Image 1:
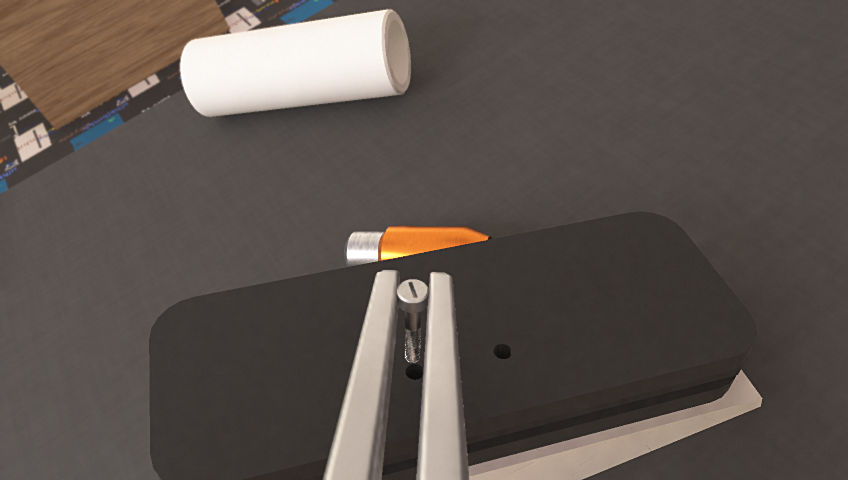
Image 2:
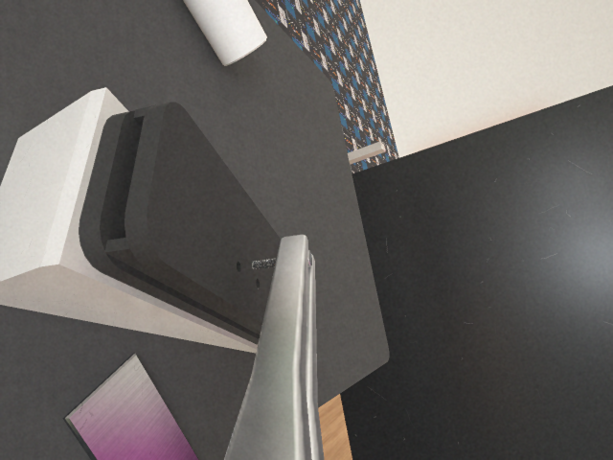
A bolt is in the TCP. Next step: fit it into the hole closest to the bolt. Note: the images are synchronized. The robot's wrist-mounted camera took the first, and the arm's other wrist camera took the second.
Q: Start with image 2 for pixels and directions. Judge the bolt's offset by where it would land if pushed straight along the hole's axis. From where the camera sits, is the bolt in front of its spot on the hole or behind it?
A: in front

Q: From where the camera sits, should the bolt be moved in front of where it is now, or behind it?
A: behind

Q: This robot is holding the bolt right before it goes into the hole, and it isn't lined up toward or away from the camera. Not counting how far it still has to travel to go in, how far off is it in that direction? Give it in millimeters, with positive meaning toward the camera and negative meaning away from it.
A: +1 mm
